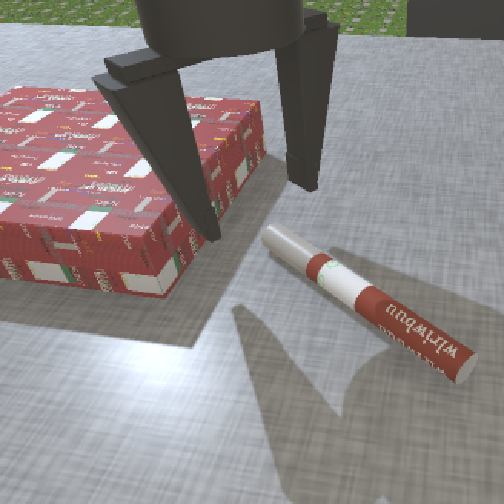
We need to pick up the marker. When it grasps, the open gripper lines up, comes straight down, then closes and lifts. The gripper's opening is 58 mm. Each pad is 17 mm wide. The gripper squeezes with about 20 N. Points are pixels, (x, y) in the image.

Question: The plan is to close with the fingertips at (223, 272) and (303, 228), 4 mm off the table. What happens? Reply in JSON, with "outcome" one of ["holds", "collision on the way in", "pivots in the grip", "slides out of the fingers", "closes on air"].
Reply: {"outcome": "holds"}
